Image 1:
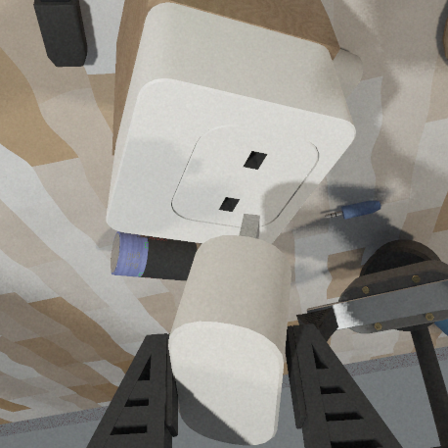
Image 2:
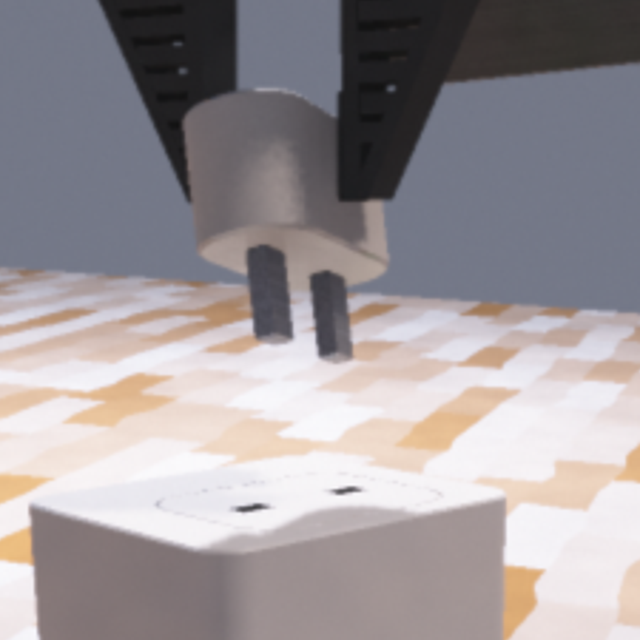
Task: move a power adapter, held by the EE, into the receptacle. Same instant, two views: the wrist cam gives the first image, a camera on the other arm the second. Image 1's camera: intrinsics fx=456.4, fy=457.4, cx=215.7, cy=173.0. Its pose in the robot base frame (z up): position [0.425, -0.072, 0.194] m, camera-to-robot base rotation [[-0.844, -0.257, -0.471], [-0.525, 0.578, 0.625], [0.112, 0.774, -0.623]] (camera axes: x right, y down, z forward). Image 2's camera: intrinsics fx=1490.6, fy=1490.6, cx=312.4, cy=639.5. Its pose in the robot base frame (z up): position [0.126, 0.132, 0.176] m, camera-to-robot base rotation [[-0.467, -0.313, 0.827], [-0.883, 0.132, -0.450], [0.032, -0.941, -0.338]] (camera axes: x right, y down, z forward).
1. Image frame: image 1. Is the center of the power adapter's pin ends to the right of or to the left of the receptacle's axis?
right

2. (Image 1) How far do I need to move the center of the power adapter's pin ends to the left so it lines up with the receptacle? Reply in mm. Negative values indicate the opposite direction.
0.8

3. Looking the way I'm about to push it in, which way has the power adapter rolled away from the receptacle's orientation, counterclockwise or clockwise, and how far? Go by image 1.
Counterclockwise, 21°.

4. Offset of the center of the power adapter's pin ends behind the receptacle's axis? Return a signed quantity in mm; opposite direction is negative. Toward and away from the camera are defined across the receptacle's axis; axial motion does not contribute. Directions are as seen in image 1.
-2.2

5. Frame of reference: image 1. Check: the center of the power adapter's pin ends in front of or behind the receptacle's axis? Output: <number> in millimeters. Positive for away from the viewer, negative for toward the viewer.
-2.2

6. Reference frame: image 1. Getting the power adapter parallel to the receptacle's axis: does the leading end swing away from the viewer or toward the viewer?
toward

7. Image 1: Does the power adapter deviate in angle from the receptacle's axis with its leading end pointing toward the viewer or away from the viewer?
away

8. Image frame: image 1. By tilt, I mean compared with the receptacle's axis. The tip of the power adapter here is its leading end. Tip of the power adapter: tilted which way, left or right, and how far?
12° to the right
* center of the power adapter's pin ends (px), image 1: (251, 253)
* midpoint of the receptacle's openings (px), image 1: (241, 183)
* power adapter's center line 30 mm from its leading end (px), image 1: (232, 355)
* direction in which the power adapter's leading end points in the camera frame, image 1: [0.19, -0.59, 0.79]
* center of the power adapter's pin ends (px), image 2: (306, 351)
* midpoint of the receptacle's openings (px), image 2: (300, 499)
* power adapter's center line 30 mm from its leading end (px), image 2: (288, 180)
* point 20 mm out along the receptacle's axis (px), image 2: (297, 384)
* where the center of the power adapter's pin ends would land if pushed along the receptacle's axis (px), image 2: (309, 497)
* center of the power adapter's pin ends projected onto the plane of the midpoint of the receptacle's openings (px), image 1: (243, 179)

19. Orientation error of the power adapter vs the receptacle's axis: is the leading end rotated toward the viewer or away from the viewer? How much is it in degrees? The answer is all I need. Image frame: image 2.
toward, 18 degrees

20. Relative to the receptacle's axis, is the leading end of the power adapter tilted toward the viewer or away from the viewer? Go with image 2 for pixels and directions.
toward
